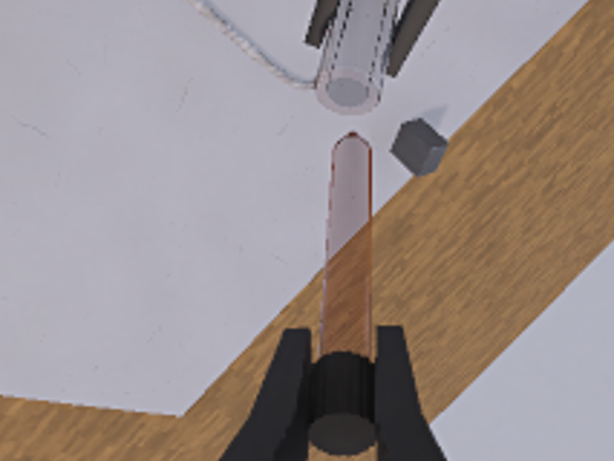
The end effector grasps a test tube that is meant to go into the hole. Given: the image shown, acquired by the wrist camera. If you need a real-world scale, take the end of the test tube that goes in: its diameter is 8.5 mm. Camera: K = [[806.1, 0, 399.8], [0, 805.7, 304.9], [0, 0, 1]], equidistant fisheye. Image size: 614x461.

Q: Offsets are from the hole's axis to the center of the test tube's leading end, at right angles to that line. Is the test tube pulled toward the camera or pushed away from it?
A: pushed
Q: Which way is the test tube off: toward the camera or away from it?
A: Away from the camera, 1.8 mm.
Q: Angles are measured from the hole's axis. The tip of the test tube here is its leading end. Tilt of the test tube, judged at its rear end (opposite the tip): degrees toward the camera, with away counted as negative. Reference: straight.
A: 17°
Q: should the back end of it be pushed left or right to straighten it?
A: left
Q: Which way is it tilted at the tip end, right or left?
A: left
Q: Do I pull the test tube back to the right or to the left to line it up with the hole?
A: left
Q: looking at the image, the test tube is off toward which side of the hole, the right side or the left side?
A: the right side
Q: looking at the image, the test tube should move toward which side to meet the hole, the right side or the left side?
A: the left side
